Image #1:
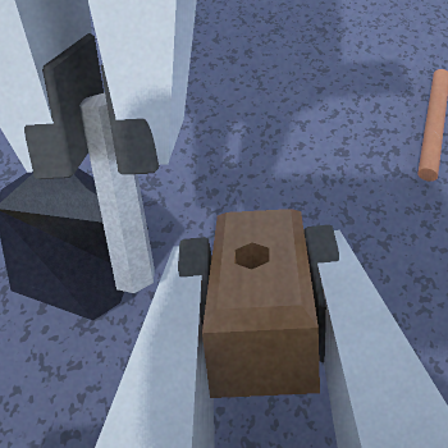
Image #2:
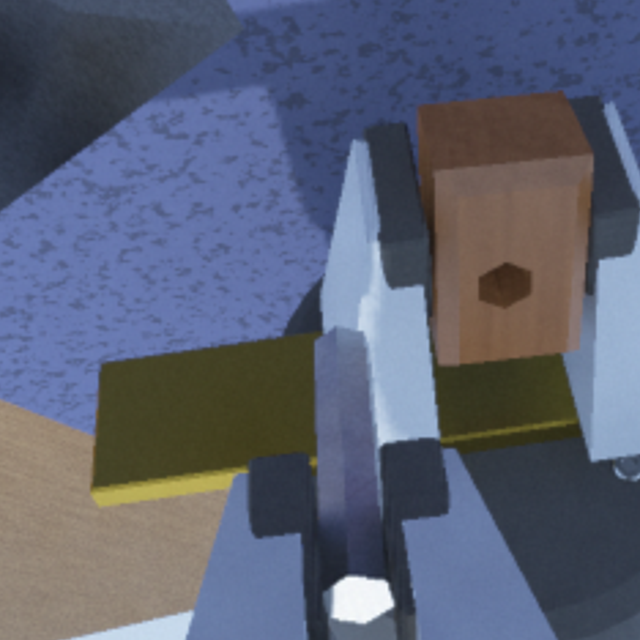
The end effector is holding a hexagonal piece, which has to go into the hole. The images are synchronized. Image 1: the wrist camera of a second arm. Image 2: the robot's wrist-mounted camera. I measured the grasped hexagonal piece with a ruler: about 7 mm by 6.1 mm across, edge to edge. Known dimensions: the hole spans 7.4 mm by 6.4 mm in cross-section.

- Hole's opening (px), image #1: (251, 255)
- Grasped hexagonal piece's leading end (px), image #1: (136, 279)
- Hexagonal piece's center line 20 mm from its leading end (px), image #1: (116, 174)
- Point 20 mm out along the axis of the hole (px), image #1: (244, 158)
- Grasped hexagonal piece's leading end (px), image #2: (342, 347)
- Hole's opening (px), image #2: (505, 285)
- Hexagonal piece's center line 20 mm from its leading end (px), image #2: (350, 485)
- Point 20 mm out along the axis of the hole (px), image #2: (547, 419)
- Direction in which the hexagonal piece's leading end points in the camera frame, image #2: [-0.06, -0.49, 0.87]
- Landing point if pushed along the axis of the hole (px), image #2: (341, 340)
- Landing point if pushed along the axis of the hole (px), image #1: (136, 284)

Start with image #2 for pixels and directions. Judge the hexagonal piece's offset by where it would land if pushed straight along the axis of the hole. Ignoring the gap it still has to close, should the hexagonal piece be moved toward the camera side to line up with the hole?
Yes

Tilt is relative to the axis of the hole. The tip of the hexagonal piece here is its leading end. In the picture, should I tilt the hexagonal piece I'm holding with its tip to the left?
Yes

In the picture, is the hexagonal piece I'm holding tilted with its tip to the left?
No

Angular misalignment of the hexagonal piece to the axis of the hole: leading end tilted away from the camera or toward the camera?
Away

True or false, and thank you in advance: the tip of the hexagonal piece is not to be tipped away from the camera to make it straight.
True
